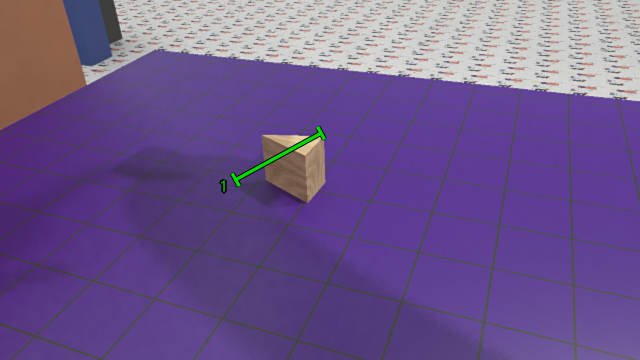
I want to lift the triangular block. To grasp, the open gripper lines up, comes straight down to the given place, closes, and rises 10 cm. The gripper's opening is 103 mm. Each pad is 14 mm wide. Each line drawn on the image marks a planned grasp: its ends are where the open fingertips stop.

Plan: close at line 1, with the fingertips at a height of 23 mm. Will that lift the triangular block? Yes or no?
Yes

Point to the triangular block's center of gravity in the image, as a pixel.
(298, 165)
